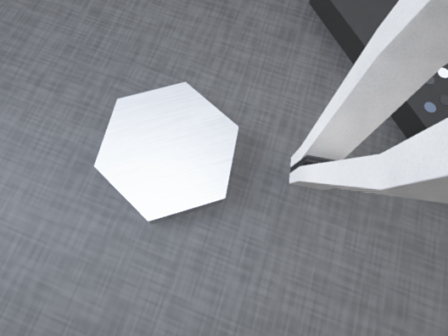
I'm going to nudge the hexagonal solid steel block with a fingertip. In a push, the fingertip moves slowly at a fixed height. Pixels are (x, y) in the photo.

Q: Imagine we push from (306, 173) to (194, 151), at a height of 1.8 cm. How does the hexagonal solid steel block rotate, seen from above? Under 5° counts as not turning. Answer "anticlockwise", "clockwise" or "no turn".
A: no turn
